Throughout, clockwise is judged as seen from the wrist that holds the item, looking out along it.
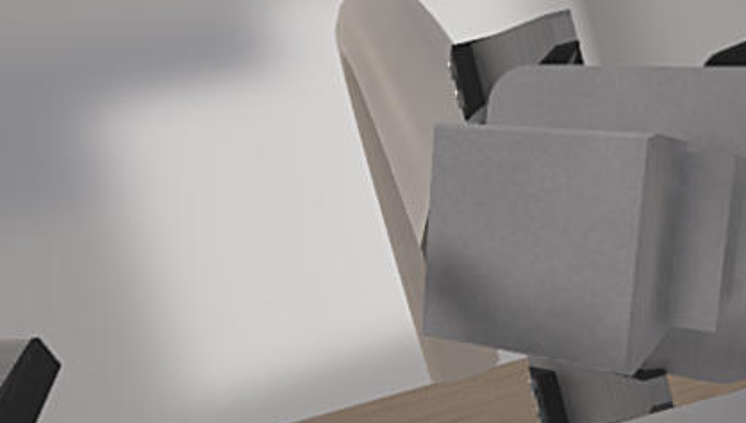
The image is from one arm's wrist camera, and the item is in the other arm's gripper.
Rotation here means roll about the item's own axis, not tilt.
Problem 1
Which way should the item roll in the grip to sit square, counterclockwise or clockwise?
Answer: clockwise
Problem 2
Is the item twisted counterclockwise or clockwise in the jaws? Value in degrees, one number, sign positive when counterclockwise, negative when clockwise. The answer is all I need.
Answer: 20
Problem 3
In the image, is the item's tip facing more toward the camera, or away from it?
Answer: toward
